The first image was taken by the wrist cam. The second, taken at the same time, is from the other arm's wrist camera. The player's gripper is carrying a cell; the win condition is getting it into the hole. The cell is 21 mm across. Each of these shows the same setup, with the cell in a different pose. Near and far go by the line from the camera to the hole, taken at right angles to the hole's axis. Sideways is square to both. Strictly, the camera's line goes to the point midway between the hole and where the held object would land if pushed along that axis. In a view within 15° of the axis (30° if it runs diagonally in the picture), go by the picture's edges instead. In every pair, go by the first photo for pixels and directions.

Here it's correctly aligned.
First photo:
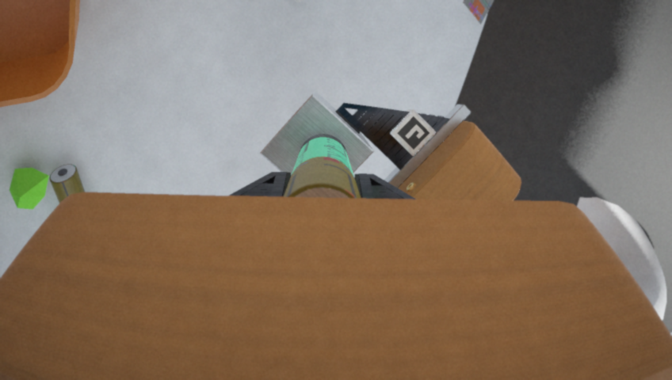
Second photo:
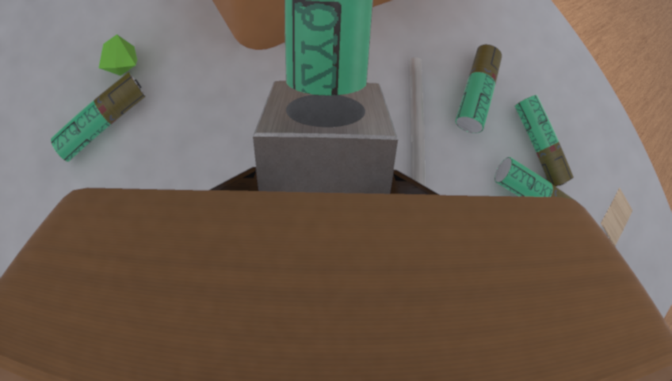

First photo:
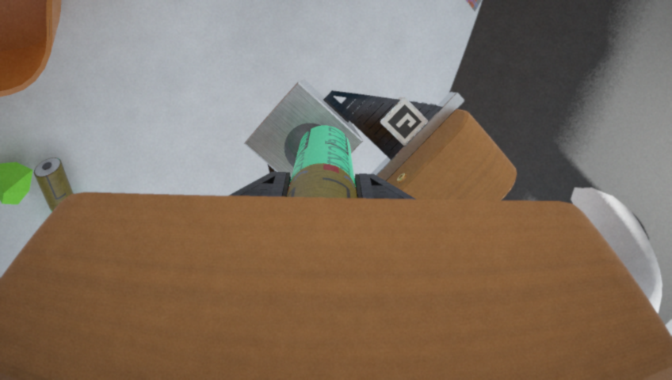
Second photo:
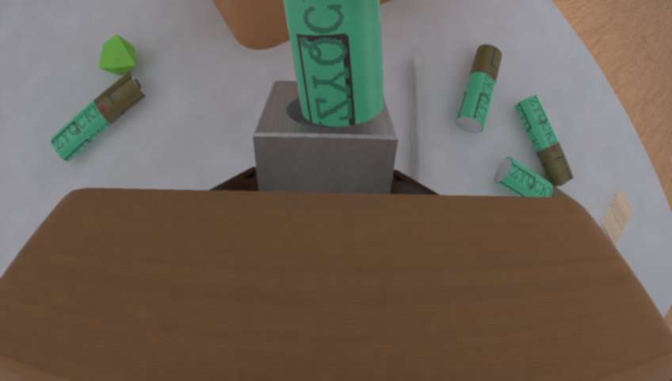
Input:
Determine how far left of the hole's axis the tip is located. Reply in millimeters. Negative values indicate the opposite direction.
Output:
-6.3
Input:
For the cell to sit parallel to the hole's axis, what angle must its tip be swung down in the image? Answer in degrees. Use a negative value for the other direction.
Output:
8
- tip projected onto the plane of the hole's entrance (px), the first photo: [324, 148]

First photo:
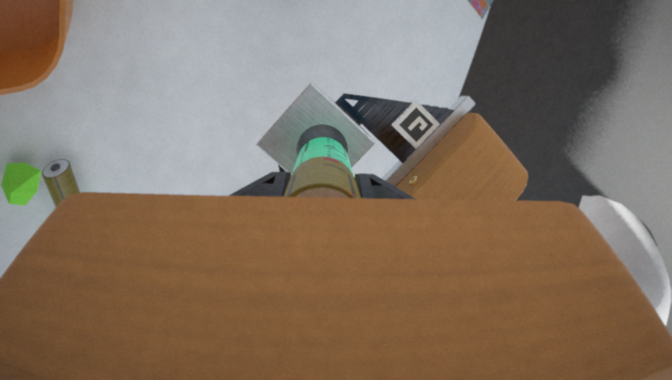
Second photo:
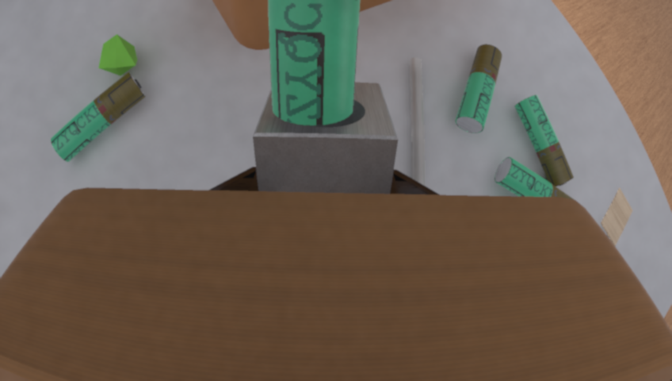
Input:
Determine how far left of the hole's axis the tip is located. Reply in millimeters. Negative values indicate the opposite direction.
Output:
-0.3
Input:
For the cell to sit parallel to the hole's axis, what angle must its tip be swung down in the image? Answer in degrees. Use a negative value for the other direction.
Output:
0
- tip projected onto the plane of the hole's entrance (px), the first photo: [322, 161]

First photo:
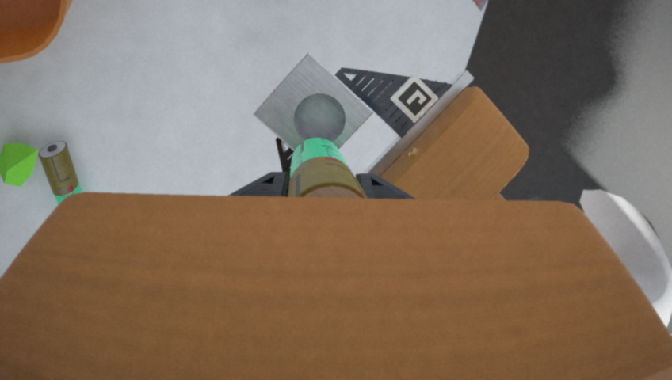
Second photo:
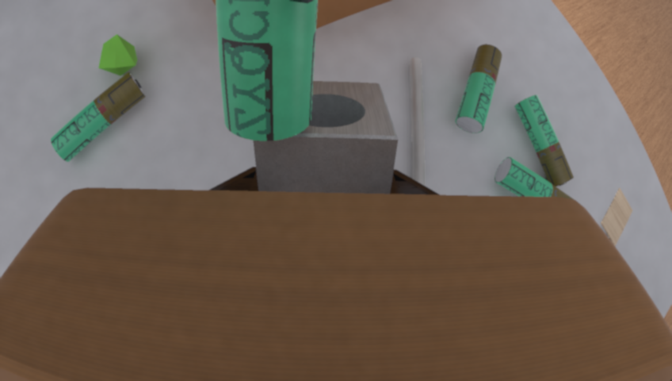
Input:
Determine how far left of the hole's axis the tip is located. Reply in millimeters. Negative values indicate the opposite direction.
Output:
1.3
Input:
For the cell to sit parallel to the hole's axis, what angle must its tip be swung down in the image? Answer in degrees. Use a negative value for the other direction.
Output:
0
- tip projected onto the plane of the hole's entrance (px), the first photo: [316, 161]

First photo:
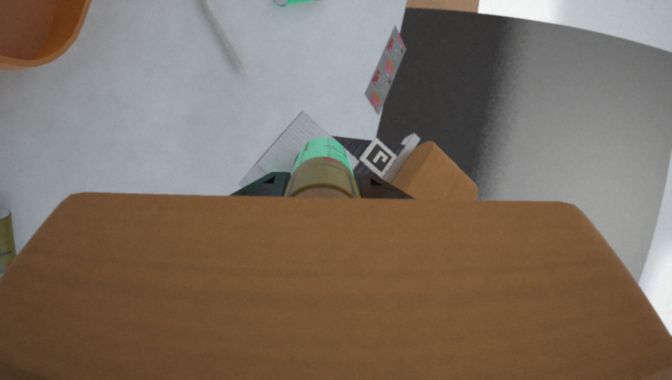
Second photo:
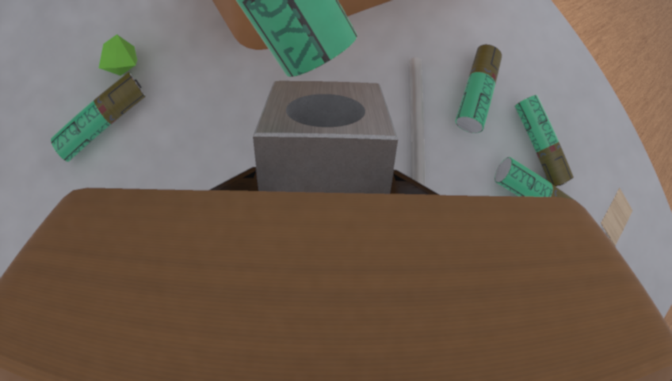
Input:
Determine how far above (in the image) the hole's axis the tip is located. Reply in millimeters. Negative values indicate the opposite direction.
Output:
1.0
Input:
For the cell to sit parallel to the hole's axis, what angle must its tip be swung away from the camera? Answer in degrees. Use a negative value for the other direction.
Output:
-29
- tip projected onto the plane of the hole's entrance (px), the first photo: [311, 168]
